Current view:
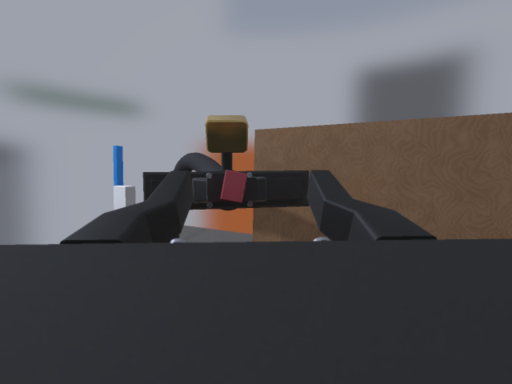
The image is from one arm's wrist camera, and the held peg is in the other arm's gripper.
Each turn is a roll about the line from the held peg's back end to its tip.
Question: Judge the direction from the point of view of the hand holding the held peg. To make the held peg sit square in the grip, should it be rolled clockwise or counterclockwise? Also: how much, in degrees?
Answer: 12° clockwise
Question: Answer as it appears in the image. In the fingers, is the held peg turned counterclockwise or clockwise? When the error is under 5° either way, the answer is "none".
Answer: Clockwise
